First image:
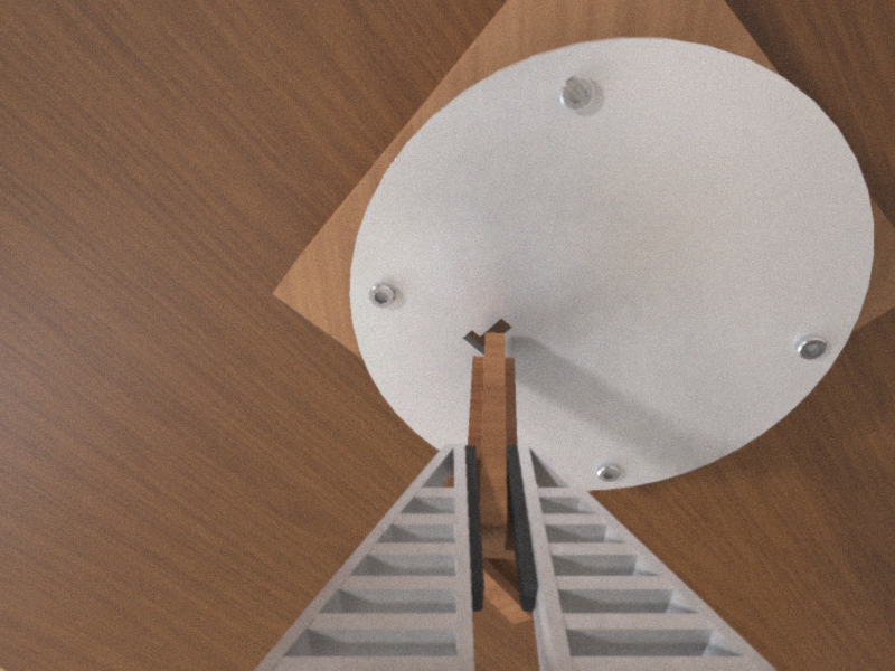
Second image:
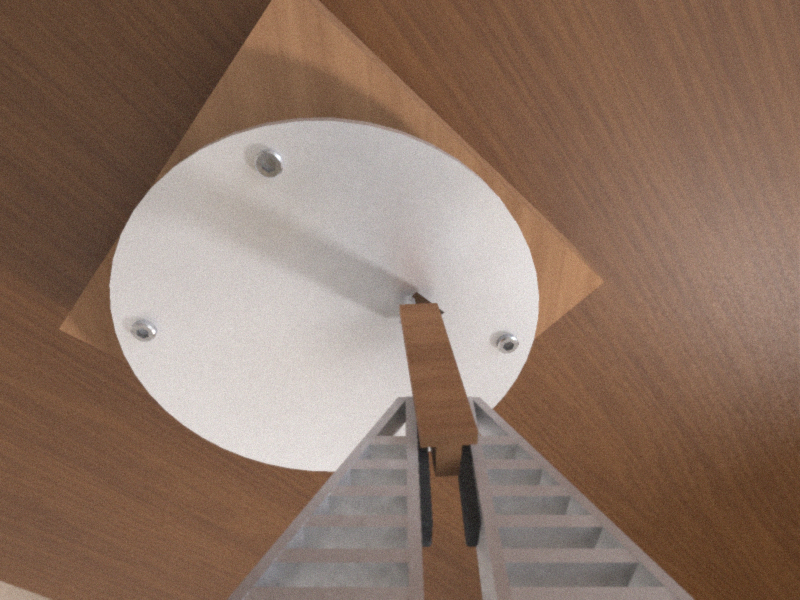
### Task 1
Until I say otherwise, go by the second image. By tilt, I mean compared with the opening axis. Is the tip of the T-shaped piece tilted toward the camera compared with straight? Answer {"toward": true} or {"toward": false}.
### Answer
{"toward": false}
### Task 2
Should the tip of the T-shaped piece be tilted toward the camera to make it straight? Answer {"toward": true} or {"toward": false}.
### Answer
{"toward": true}
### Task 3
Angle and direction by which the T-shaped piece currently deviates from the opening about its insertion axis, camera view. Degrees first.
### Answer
42° counterclockwise
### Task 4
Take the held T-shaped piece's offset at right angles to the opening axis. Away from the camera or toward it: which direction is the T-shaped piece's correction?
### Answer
Away from the camera.
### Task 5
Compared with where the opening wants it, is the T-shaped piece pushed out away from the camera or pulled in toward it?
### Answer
Pulled in
